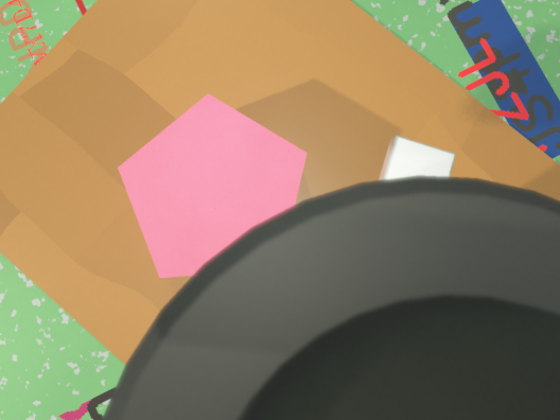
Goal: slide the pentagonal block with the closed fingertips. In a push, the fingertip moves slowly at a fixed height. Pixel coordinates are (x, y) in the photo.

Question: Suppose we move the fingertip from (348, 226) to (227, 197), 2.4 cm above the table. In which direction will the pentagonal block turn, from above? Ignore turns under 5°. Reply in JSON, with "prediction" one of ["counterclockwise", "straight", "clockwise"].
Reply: {"prediction": "straight"}
